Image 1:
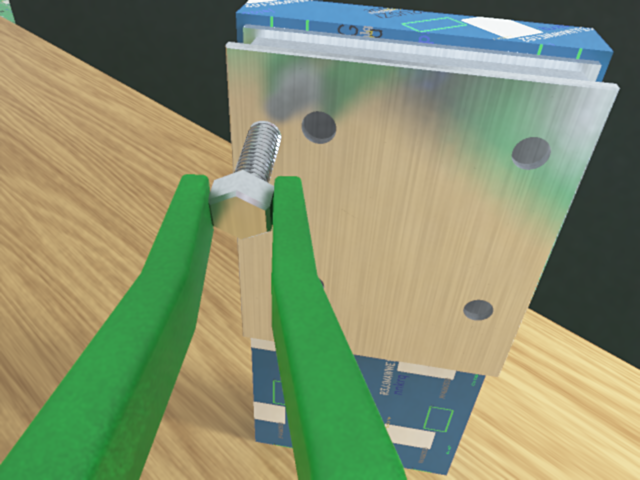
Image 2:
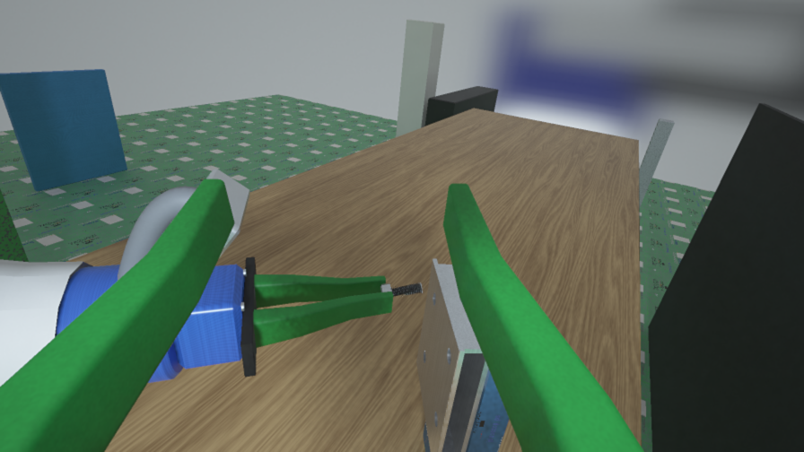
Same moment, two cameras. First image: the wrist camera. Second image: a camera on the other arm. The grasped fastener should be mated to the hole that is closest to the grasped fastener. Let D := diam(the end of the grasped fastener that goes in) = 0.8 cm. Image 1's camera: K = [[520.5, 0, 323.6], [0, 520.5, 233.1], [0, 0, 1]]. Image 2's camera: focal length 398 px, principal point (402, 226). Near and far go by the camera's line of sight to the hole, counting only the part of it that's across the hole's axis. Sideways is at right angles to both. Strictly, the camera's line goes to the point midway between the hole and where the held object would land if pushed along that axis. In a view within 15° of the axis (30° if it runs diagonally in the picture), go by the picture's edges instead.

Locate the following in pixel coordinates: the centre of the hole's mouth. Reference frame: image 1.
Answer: (318, 127)

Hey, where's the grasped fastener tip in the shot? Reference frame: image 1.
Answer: (265, 133)

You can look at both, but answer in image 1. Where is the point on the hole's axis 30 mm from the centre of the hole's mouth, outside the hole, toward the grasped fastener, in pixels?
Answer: (294, 193)

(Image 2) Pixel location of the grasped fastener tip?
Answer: (421, 287)

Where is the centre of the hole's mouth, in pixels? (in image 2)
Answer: (434, 299)

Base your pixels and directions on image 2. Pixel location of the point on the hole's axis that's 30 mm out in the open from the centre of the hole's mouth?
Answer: (389, 298)

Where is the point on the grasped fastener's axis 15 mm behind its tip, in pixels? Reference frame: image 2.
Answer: (400, 291)

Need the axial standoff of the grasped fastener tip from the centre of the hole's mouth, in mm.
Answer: 7 mm

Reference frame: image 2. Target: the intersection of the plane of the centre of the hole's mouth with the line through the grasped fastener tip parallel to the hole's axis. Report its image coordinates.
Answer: (431, 288)

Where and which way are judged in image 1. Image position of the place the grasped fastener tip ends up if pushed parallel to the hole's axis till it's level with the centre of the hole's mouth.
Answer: (272, 120)

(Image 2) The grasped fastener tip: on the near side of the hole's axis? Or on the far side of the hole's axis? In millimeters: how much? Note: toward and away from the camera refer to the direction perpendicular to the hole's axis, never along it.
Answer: Far side, 9 mm

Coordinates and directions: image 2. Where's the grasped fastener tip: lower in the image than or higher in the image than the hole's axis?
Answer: Higher

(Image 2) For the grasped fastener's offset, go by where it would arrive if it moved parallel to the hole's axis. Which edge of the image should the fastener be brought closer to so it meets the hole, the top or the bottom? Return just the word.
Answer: bottom
